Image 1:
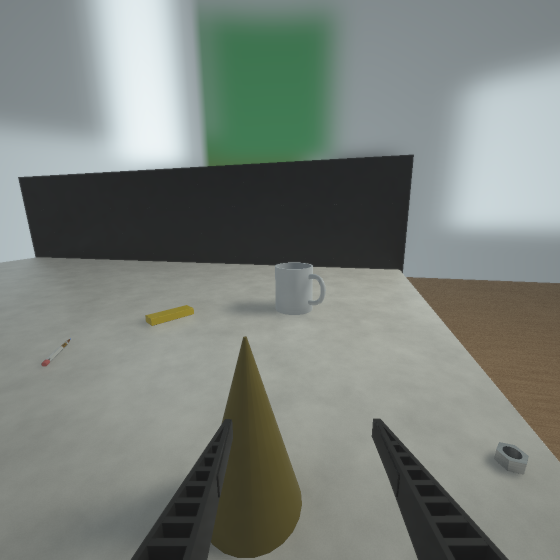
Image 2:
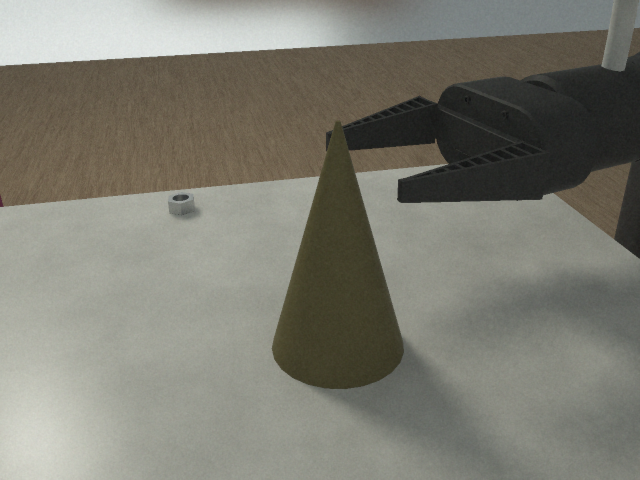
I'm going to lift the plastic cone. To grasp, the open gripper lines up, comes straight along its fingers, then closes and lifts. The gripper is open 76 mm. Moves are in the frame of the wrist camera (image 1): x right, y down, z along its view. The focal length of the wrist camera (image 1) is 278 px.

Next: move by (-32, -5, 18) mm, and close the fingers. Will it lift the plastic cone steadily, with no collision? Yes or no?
No

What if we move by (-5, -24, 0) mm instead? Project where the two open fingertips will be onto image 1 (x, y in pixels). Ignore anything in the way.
(222, 384) and (362, 383)

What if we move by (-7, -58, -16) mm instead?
(213, 327) and (368, 325)

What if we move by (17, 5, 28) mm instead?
(265, 413) and (383, 412)

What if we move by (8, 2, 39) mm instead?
(254, 400) and (365, 399)
